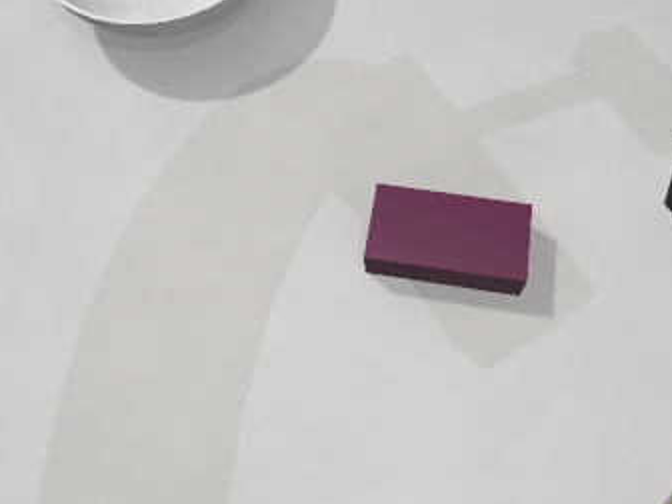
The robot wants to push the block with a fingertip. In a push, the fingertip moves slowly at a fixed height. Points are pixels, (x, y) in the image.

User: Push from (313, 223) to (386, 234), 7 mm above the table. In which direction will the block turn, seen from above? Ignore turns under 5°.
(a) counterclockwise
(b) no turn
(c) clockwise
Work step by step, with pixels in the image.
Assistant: In the image, it goes mostly right.
The center of mass is at (447, 239). Projected to the push's height, it's at (446, 243).
The push's line passes through the center of mass.
Pushing right, through the center of mass, slides it with almost no turn.
Answer: b
